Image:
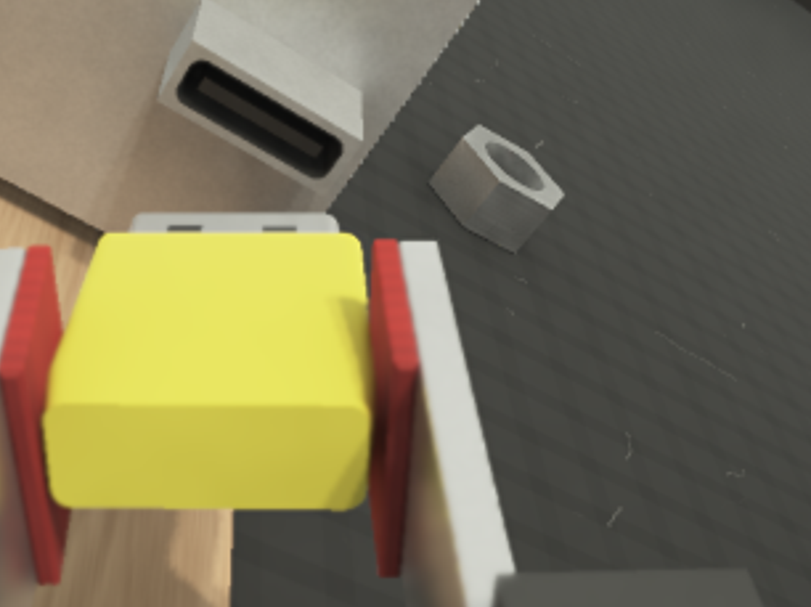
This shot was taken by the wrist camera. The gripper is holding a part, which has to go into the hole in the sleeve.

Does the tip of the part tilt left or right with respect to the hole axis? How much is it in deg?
0°
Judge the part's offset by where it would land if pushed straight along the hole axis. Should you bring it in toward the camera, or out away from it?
Out away from it
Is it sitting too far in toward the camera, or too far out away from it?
Too far in toward the camera
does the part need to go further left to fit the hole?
no
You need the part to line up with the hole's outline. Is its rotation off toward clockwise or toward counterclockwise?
It's off toward counterclockwise.
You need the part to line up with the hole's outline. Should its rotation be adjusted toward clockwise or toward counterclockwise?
It should be adjusted toward clockwise.
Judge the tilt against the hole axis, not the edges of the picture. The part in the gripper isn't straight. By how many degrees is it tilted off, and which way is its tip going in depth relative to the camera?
8°, tip away from the camera
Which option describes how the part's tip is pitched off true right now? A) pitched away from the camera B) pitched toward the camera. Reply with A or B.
A
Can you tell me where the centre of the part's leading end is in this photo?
(234, 240)
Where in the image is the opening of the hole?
(260, 121)
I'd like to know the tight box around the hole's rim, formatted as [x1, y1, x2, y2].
[170, 54, 349, 184]
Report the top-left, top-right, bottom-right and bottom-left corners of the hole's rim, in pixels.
(196, 54), (349, 144), (321, 184), (170, 97)
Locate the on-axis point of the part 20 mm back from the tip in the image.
(224, 321)
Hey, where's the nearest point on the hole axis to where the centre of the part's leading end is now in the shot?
(247, 247)
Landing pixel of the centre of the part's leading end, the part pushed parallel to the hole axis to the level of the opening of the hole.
(250, 114)
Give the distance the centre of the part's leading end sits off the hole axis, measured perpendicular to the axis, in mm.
1.5
